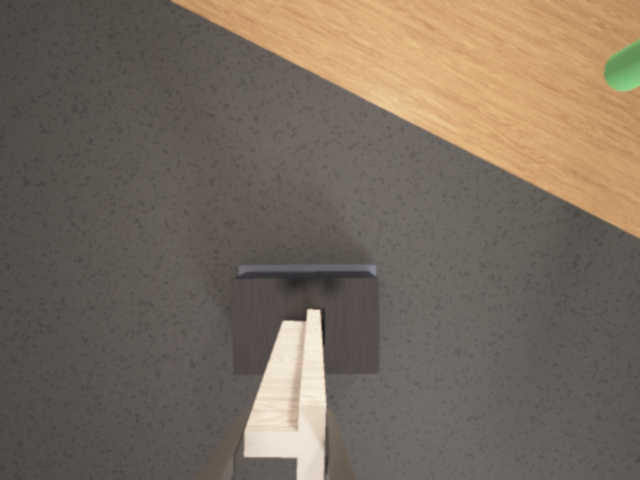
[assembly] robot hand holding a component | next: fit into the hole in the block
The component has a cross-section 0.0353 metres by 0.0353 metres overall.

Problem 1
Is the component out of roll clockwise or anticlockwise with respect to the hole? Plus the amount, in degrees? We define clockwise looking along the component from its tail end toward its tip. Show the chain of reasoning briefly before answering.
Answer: Across its tip, its midline runs from [283, 326] to [319, 327]
Matched to the hole, that would run from [283, 327] to [319, 327]
So it's rolled about 2° clockwise
Answer: clockwise, 2°
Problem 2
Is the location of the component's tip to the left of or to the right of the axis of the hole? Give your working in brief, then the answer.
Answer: Tip at [301, 327], hole at [305, 327]
Gap along the axis ≈ 3.8 mm
Pushed straight in, it lands at [301, 325]
Its miss has a component of 4.4 px to the left
Scale that way ≈ 1.01 px/mm
Offset = 4.4 / 1.01 = 4.4 mm
Answer: left
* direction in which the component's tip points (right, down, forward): [-0.02, -0.04, 1.00]
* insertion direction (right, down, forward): [0.00, -0.04, 1.00]
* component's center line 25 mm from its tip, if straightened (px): [299, 338]
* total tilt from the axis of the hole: 1°
